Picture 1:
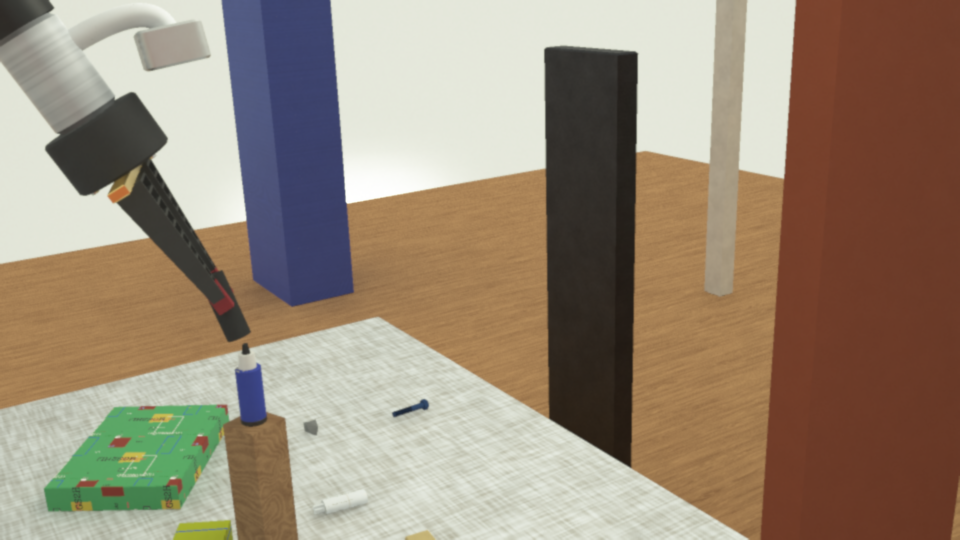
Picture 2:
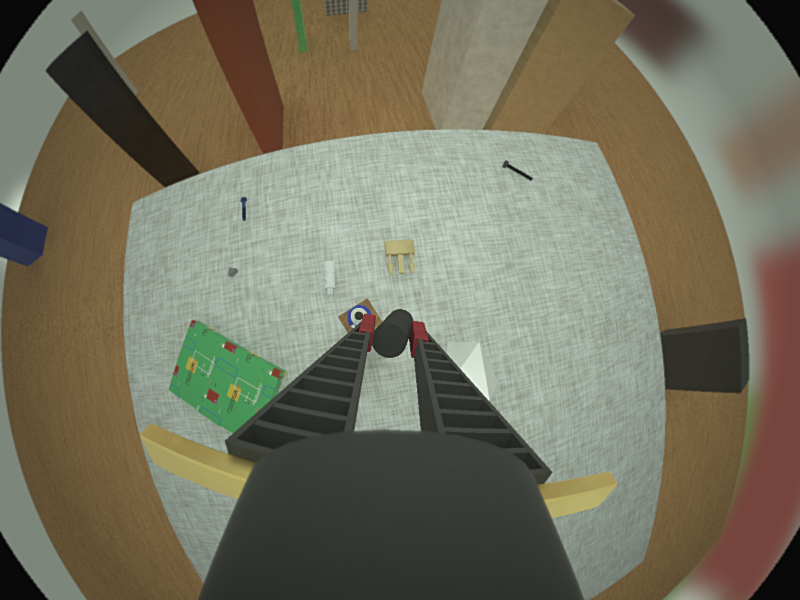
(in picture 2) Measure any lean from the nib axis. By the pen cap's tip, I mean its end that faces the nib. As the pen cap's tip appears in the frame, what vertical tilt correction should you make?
Tip tilted down
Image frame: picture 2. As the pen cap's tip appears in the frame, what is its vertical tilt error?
Tip tilted up
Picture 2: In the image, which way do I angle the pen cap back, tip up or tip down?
Tip down
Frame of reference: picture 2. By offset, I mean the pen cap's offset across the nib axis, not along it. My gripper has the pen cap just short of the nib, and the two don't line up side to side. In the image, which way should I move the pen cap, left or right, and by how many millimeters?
Left, 26.1 mm
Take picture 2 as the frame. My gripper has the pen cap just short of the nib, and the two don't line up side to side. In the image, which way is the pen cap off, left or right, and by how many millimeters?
Right, 26.1 mm
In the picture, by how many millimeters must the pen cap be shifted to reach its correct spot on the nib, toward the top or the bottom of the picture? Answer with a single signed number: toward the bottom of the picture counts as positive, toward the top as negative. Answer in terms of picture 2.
-6.0 mm
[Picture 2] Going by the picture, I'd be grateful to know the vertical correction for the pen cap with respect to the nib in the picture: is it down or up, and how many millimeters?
Up, 6.0 mm
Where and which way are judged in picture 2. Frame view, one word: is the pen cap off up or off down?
down
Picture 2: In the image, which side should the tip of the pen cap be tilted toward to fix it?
Left
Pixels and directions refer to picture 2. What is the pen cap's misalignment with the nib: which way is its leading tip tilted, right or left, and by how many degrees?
Right, 11.9 degrees
